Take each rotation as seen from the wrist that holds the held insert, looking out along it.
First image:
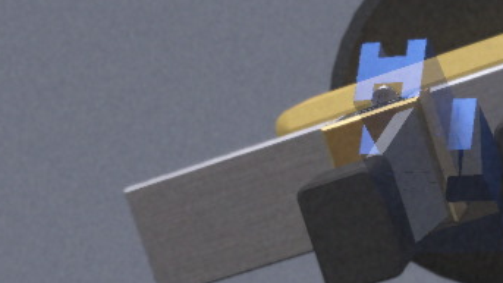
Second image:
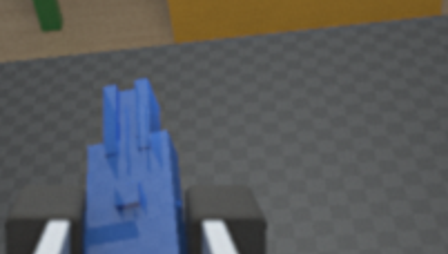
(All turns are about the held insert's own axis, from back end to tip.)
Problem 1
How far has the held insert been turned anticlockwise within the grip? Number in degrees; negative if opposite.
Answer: 16

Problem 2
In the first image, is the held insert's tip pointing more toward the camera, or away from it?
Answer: Toward
